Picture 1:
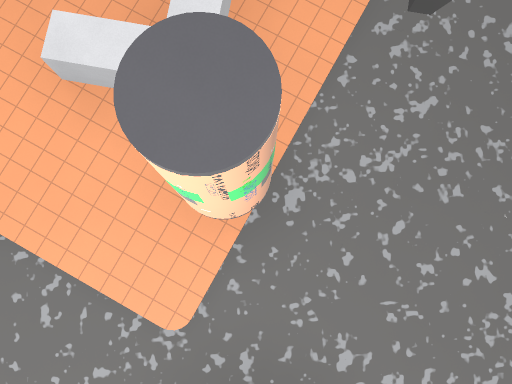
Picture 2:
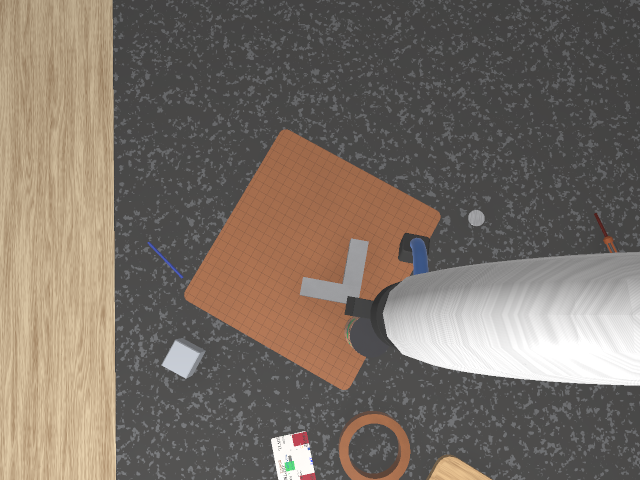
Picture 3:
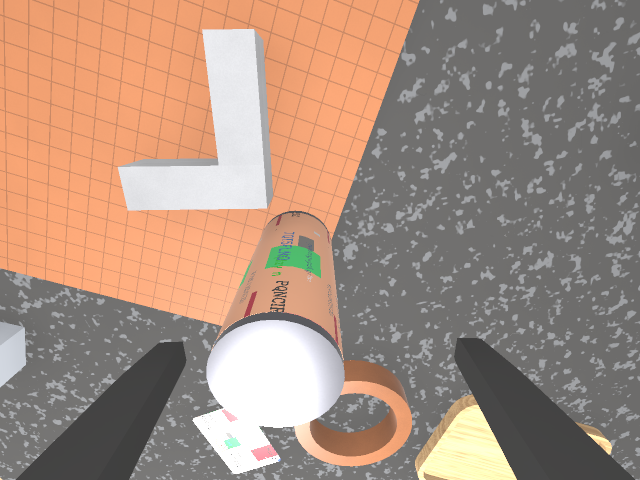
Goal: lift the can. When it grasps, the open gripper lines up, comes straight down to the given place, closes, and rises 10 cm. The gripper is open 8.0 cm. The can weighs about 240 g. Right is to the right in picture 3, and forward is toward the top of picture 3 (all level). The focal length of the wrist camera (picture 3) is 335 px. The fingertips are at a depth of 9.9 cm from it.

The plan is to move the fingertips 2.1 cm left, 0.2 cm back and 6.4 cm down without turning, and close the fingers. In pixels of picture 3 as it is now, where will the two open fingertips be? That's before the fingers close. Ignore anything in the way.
(189, 263) and (358, 261)

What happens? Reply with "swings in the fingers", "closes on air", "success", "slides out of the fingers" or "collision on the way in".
slides out of the fingers

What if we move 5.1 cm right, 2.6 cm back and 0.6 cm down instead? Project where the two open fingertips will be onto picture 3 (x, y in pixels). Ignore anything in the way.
(353, 401) and (587, 397)

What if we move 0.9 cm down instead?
(195, 331) and (444, 327)

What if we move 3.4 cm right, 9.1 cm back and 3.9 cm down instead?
(307, 442) and (465, 440)

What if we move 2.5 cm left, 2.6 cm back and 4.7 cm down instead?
(176, 327) and (353, 325)

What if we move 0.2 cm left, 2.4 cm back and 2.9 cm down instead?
(216, 349) and (415, 346)

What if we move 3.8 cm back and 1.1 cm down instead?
(210, 413) and (428, 410)

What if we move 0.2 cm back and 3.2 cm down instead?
(215, 298) and (423, 296)
